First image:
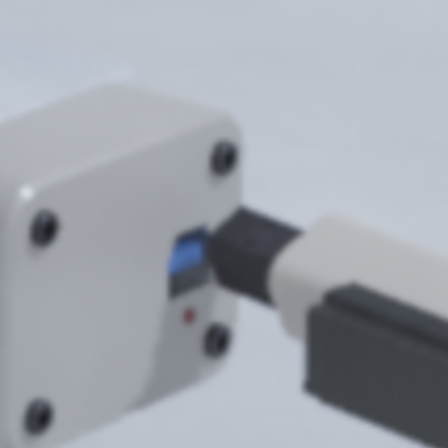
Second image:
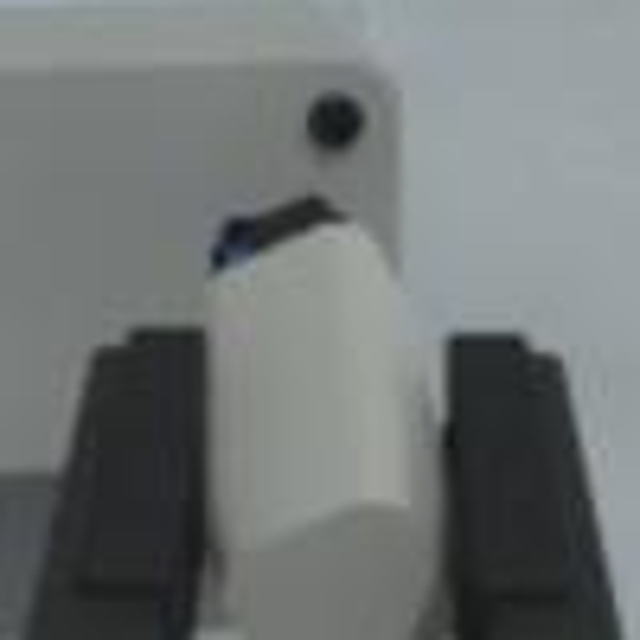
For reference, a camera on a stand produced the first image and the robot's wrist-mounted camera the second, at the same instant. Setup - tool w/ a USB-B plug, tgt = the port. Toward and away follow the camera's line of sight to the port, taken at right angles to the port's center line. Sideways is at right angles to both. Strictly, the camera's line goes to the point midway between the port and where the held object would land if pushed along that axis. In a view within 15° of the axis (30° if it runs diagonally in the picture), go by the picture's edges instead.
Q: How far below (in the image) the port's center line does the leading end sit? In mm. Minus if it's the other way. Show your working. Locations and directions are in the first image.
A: Leading end at [230, 241], port at [190, 260]
Gap along the axis ≈ 4.1 mm
Pushed straight in, it lands at [201, 233]
Its miss has a component of 29.4 px up in the image
Scale that way ≈ 8.72 px/mm
Offset = 29.4 / 8.72 = 3.4 mm
So: -3.4
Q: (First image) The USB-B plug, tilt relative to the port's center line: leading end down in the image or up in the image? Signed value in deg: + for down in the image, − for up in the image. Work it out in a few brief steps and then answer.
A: Leading end at [230, 241]
10 mm back along its center line: [296, 268]
If it were straight, that would be at [302, 262]
The difference has a component of 7.6 px down in the image
At about 8.84 px/mm, that's 7.6 / 8.84 = 0.9 mm
Its back end leans asin(0.9 / 10) = 5° that way, so its leading end points up in the image
So: -5
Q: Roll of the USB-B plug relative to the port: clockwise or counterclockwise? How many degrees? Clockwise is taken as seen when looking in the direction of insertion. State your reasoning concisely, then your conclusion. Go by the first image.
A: Across its leading end, its midline runs from [208, 263] to [253, 220]
Matched to the port, that would run from [207, 249] to [254, 234]
So it's rolled about 26° counterclockwise
So: 26° counterclockwise
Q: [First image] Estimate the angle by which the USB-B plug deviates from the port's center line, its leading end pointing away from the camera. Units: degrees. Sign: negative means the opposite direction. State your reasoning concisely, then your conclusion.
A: Leading end at [230, 241]
10 mm back along its center line: [296, 268]
If it were straight, that would be at [302, 262]
The difference has a component of 3.7 px closer to the camera
At about 4.78 px/mm, that's 3.7 / 4.78 = 0.8 mm
Its back end leans asin(0.8 / 10) = 5° that way, so its leading end points farther from the camera
So: 5
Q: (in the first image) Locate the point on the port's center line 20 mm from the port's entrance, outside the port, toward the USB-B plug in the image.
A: [333, 302]
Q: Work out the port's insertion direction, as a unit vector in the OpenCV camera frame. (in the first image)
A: [-0.74, -0.17, 0.65]
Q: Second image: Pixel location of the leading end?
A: [301, 247]
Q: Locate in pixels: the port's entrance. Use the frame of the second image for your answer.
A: [265, 263]
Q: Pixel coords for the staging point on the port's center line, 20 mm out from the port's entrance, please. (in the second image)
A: [305, 368]
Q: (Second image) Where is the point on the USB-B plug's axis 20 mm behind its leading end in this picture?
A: [314, 366]
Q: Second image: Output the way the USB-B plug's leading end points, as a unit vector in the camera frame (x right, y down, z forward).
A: [-0.02, -0.27, 0.96]
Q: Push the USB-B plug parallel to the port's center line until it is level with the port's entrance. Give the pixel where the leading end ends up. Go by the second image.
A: [293, 228]
